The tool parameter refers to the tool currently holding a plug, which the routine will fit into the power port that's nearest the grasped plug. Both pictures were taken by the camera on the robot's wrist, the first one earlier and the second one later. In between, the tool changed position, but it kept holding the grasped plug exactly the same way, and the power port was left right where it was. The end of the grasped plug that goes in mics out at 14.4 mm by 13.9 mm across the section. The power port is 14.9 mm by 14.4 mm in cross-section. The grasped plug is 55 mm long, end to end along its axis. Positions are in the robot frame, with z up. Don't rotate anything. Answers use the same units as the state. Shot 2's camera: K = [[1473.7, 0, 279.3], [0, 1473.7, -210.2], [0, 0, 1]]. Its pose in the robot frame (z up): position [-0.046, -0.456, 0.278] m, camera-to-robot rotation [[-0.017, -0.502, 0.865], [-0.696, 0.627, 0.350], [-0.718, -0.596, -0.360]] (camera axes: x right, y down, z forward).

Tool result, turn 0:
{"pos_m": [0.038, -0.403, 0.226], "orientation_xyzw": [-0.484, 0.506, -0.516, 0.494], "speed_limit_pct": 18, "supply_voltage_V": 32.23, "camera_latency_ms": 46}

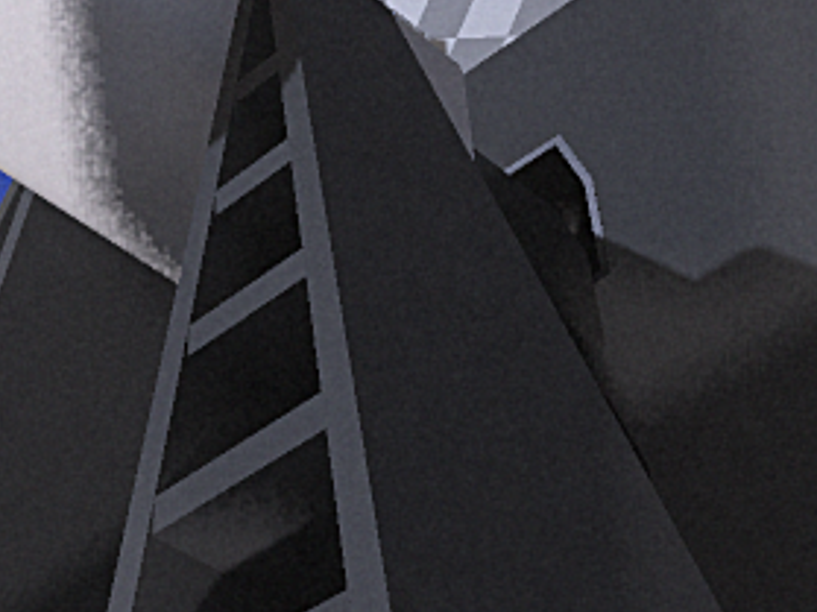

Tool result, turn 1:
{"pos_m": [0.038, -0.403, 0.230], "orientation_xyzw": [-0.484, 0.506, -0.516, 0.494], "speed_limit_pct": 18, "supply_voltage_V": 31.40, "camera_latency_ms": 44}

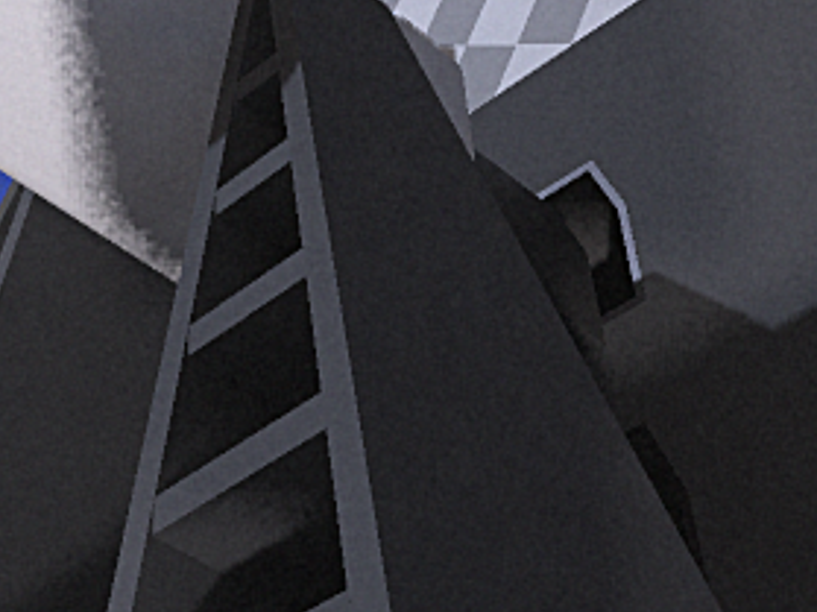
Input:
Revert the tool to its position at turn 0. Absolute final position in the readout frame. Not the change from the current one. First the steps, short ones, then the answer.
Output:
Now at [0.038, -0.403, 0.230]
Move by [0.000, 0.000, -0.004]
x: 0.038 + 0.000 = 0.038
y: -0.403 + 0.000 = -0.403
z: 0.230 - 0.004 = 0.226
=> [0.038, -0.403, 0.226]
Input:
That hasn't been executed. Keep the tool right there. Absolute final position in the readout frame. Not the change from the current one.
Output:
[0.038, -0.403, 0.230]
